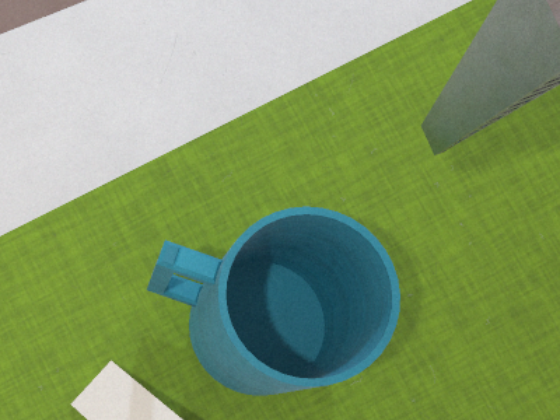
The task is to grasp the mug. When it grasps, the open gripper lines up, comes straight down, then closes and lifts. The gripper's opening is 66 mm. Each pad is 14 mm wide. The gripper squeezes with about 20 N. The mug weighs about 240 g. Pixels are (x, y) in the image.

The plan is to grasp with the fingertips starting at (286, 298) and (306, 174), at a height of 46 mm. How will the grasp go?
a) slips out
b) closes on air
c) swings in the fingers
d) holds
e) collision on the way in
d
